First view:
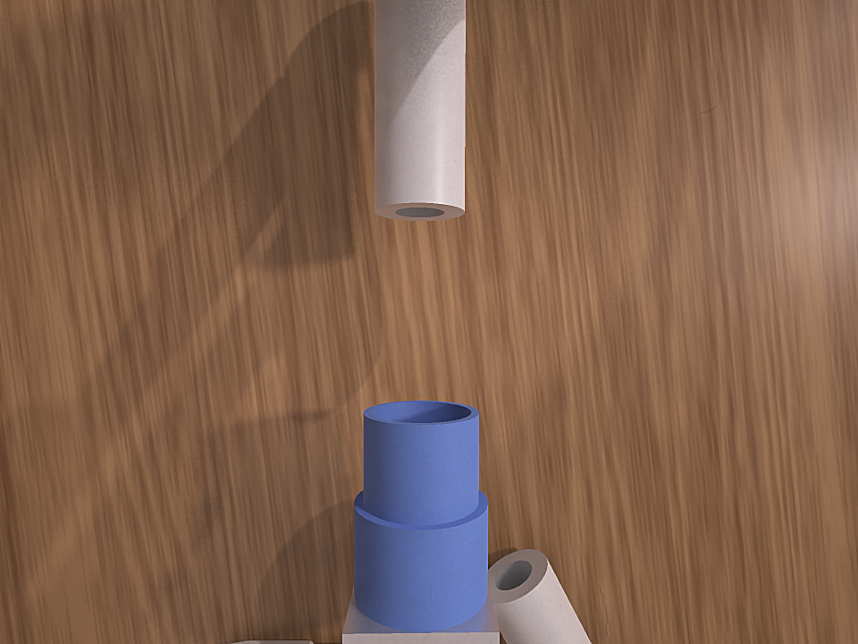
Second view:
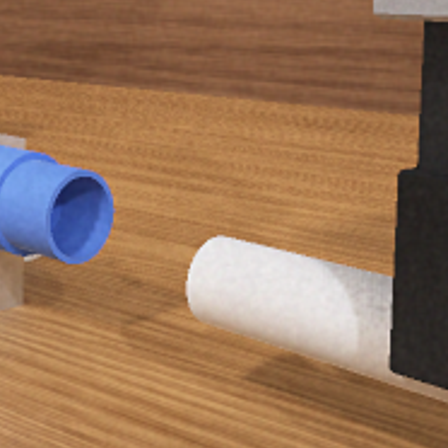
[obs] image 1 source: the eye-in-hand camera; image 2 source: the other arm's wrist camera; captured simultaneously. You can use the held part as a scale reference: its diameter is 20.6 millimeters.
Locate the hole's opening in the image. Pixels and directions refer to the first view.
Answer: (421, 411)
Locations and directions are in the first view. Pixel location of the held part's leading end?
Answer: (419, 212)
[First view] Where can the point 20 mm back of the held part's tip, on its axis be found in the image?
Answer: (419, 124)
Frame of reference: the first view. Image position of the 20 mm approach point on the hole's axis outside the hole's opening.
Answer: (421, 319)
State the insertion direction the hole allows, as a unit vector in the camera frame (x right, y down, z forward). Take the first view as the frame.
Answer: [0.00, 1.00, 0.03]
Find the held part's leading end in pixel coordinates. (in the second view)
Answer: (216, 280)
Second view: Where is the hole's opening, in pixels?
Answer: (80, 217)
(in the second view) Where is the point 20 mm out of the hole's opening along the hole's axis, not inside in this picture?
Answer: (137, 231)
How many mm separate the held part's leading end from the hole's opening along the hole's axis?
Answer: 44 mm
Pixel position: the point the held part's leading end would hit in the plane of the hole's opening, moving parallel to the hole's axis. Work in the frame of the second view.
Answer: (81, 241)
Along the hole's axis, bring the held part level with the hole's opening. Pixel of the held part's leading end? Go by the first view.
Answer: (419, 405)
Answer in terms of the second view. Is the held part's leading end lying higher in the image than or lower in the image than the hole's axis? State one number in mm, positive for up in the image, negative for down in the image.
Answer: -6
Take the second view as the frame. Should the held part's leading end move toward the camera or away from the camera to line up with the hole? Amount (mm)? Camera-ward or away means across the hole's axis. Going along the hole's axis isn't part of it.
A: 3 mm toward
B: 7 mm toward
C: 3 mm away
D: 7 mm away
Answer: A
